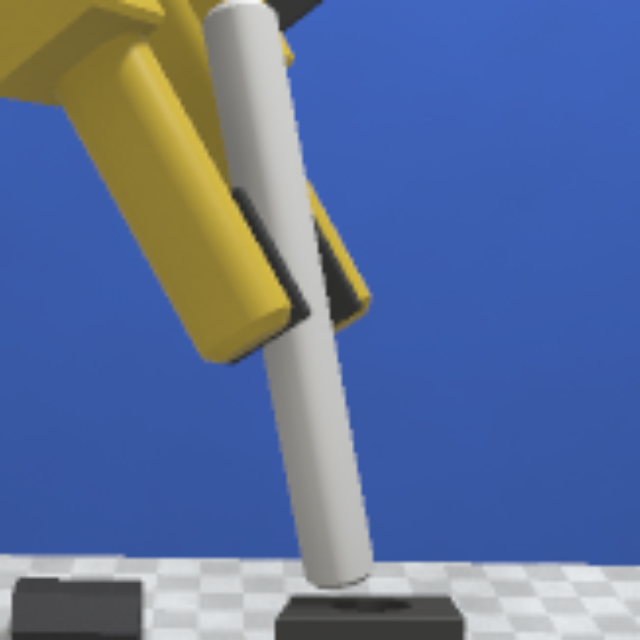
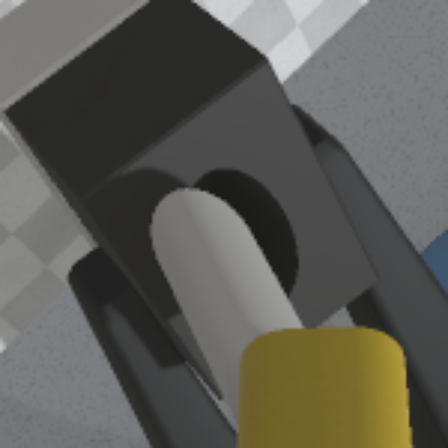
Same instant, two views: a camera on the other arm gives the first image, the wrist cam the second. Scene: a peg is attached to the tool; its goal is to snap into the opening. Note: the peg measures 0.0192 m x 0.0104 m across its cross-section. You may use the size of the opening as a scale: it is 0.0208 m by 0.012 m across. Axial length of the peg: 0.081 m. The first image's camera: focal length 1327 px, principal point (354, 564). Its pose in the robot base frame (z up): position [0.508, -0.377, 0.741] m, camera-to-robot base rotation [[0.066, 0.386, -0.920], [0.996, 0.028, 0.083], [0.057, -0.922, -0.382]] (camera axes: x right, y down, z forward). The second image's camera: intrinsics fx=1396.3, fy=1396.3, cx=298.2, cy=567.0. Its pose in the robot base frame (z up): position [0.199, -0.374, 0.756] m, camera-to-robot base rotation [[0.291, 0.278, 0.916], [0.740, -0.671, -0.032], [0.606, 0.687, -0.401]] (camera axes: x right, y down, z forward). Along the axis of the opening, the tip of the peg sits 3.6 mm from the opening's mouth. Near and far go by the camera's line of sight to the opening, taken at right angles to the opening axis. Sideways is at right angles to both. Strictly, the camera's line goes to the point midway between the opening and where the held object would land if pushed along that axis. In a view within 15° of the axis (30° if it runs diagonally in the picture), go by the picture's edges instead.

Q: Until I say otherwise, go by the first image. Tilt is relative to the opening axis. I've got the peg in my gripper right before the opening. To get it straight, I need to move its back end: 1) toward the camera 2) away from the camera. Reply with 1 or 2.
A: 2
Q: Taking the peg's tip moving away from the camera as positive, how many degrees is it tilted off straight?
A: 6°
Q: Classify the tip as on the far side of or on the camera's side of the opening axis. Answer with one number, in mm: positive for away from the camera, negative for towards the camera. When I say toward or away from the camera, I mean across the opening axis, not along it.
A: +5.2
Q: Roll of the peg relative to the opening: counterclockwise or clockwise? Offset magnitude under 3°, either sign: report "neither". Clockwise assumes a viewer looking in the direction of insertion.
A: neither
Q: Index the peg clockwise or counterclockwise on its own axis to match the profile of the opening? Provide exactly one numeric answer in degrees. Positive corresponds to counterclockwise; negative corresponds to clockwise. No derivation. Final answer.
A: -2
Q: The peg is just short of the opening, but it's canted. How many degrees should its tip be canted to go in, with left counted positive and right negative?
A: +10°
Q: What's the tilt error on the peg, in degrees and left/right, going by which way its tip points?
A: 10° right
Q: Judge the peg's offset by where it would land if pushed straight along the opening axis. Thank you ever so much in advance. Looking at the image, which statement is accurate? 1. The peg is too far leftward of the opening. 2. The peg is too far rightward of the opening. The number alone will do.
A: 1
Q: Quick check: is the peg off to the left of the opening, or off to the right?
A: It's off to the left.
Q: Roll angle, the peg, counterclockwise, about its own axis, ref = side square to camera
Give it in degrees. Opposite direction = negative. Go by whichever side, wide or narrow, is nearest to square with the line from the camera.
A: -1
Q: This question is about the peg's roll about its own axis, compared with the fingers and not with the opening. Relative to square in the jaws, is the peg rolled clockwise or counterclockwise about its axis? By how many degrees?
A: 22° counterclockwise
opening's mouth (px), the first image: (370, 605)
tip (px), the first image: (341, 577)
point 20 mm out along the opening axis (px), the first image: (371, 467)
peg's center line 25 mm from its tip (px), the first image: (310, 411)
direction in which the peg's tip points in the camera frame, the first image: [0.17, 0.97, 0.17]
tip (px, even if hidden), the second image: (205, 247)
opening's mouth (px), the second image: (243, 243)
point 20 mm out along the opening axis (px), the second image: (324, 323)
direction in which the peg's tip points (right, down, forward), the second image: [-0.35, -0.73, 0.58]
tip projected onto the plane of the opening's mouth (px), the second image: (192, 234)
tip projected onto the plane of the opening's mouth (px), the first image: (341, 601)
